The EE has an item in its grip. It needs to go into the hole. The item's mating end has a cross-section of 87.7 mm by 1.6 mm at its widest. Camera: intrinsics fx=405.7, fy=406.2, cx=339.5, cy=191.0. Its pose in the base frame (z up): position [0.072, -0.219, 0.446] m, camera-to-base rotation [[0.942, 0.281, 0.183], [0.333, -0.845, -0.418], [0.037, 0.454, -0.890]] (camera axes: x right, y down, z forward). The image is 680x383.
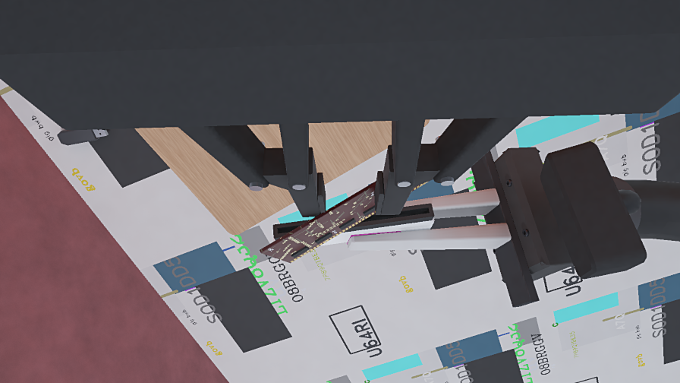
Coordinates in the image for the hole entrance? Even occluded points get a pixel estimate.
(353, 220)

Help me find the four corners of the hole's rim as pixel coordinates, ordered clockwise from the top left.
(277, 227), (427, 207), (428, 213), (278, 233)

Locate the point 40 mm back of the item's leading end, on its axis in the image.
(348, 202)

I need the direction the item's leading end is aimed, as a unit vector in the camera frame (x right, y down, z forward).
[0.17, 0.27, 0.95]

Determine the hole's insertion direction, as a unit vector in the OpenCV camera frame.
[0.03, 0.41, 0.91]

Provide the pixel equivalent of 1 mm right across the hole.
1.7

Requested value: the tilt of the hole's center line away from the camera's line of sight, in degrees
20°

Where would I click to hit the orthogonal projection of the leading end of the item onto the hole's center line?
(353, 209)

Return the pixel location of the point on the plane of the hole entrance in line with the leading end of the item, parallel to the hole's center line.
(359, 231)

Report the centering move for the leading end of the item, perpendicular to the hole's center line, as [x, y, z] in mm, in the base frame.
[-4.2, 2.8, -5.2]

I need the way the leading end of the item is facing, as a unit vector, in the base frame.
[0.41, -0.56, -0.72]

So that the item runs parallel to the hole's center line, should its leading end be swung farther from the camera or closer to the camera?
closer

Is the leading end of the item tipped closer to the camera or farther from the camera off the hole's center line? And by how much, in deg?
farther, 9°

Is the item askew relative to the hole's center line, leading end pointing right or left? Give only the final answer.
right

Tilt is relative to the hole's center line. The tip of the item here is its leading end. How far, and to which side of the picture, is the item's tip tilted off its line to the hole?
8° to the right

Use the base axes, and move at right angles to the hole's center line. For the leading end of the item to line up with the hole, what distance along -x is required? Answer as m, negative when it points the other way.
0.0042

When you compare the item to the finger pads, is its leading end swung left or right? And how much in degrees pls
right, 9°

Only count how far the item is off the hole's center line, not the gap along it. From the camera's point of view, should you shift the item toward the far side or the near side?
The far side

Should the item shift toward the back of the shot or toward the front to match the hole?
Toward the back

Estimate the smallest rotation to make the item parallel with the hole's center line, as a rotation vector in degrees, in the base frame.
[-9, 2, -7]

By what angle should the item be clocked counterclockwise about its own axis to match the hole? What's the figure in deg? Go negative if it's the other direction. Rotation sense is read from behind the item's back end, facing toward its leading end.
-21

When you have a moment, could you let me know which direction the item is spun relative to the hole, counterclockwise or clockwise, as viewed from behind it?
Counterclockwise

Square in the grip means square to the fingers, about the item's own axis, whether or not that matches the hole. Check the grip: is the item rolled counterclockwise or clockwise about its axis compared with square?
counterclockwise
